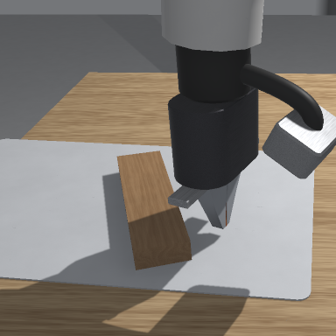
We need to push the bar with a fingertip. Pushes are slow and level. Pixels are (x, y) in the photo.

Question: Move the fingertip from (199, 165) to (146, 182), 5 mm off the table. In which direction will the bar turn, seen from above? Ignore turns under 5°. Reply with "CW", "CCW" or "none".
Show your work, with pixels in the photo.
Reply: In the photo, it goes mostly left.
The center of mass is at (149, 201). Projected to the push's height, it's at (150, 205).
The push's line passes above the center of mass.
Pushing left, above the center of mass, turns it counterclockwise.
Answer: CCW
